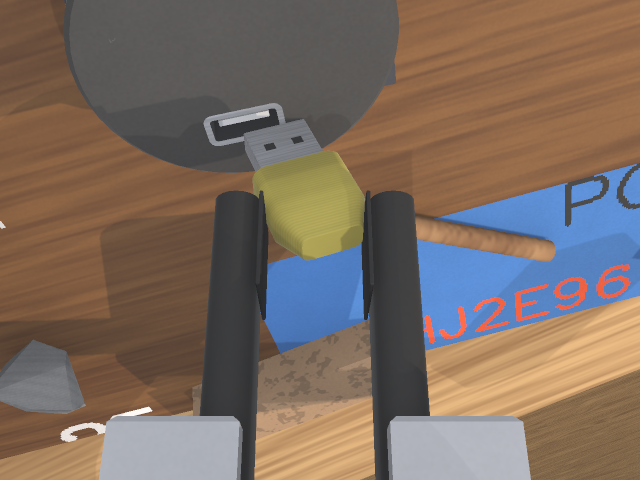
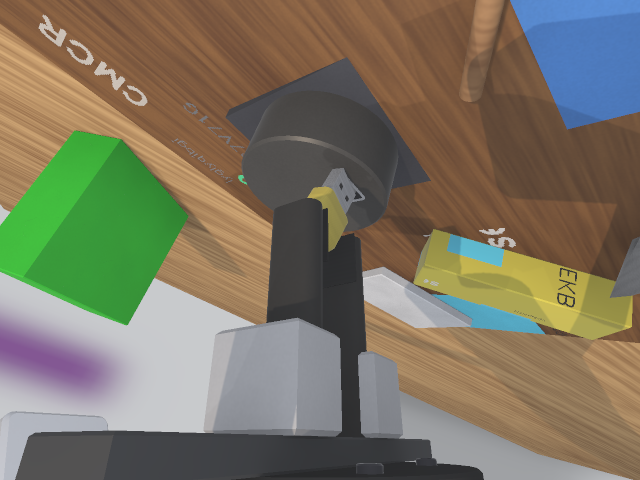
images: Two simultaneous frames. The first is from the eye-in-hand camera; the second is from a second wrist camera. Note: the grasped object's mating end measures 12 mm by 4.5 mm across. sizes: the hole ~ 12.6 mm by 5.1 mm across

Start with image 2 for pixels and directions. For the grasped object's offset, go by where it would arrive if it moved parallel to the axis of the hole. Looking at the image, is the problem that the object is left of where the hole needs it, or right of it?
It's left of it.
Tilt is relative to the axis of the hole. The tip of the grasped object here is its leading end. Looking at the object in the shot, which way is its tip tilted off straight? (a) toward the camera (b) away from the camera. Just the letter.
b
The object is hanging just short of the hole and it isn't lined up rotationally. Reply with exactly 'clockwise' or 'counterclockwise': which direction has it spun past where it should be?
clockwise
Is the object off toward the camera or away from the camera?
toward the camera
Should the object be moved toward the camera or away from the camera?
away from the camera
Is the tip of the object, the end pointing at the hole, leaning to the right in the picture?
Yes
